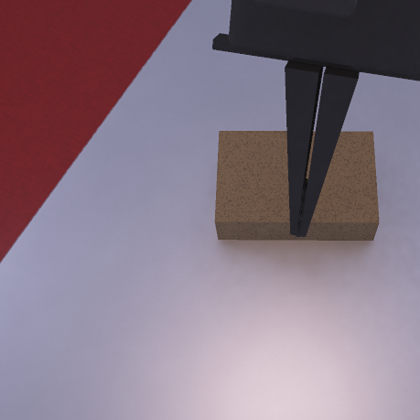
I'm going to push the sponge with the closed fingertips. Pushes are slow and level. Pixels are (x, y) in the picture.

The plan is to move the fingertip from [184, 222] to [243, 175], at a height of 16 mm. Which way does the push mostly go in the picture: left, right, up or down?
right

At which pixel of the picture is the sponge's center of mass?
[295, 185]

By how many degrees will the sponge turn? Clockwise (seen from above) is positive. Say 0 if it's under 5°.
21
